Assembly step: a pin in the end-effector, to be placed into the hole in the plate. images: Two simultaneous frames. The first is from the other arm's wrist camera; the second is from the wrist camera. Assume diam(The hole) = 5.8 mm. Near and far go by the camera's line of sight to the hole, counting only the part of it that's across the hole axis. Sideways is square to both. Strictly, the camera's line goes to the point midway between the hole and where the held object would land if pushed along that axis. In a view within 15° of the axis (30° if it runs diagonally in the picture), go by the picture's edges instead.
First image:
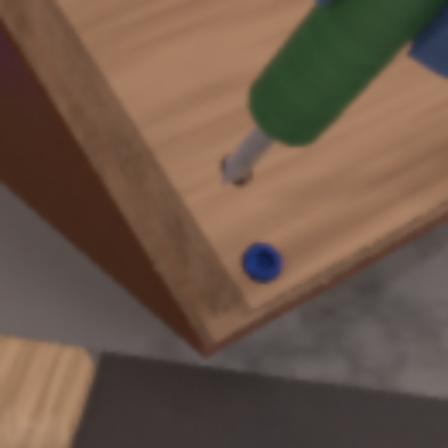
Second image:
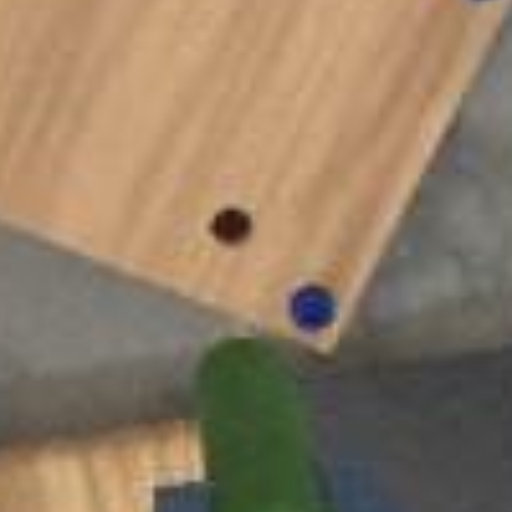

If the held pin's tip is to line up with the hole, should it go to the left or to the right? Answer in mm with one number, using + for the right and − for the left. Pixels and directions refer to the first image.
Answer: 0.2
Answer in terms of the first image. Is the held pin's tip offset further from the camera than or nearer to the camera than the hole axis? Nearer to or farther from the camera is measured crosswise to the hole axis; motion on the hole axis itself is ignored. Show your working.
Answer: The first image: leading end at [222, 183], hole at [237, 169]
The second image: leading end at [227, 310], hole at [231, 227]
Let g be the gap along the axis, d the offset away from the first image's camera, and s the offset to the right in the first image
s ≈ -0.2 mm
In the first image it looks -3.0 mm out along the axis: 0.59 g + 0.81 d = -3.0
In the second image it looks 10.5 mm out along the axis: 0.33 g - 0.89 d + 0.32 s = 10.5
Solving: g = 7.4 mm, d = -9.1 mm
=> nearer
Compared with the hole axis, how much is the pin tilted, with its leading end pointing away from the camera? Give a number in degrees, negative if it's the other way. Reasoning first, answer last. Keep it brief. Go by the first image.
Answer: Leading end at [222, 183]
30 mm back along its center line: [309, 83]
If it were straight, that would be at [310, 84]
The difference has a component of 0.0 px further from the camera
At about 5.77 px/mm, that's 0.0 / 5.77 = 0.0 mm
Its tail end leans asin(0.0 / 30) = 0° that way
=> 0
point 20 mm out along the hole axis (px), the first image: [290, 108]
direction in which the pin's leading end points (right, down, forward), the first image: [-0.34, 0.41, 0.85]
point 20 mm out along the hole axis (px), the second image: [245, 279]
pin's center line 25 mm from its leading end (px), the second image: [243, 387]
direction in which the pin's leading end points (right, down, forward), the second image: [-0.06, -0.33, 0.94]
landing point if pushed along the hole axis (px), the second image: [223, 290]
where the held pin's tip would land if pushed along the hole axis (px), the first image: [204, 204]
